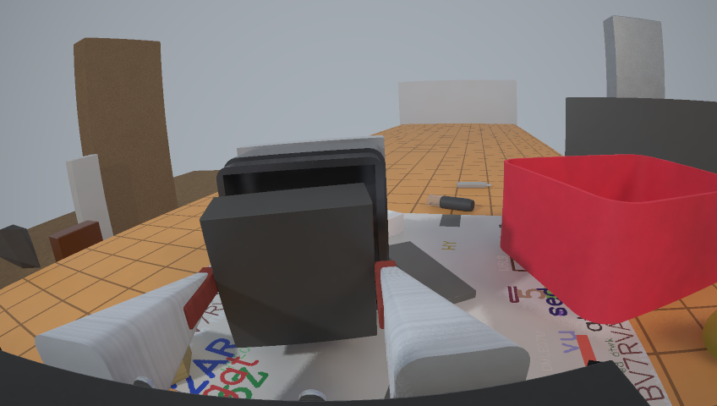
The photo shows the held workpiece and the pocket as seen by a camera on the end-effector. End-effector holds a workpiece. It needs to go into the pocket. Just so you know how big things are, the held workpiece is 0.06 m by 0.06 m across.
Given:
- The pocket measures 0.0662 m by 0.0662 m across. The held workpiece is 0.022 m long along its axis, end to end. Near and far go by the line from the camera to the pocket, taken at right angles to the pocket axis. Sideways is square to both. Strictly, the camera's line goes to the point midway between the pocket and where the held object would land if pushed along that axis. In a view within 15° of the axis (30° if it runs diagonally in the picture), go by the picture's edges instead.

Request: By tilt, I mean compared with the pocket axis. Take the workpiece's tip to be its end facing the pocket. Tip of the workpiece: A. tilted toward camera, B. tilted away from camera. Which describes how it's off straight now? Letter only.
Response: A
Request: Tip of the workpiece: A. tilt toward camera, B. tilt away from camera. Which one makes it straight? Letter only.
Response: B
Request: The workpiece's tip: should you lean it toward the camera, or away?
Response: away
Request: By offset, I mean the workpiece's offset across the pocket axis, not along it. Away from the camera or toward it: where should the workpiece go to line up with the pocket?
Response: Toward it
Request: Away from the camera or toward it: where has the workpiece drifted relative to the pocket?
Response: Away from it
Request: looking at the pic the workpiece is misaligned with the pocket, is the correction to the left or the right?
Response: to the right
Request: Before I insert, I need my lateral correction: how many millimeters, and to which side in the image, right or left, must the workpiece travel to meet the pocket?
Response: 0.9 mm, right
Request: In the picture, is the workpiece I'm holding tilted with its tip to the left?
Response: Yes
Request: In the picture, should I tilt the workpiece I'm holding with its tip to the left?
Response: No
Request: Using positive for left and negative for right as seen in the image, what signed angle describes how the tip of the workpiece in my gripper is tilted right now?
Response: 9°
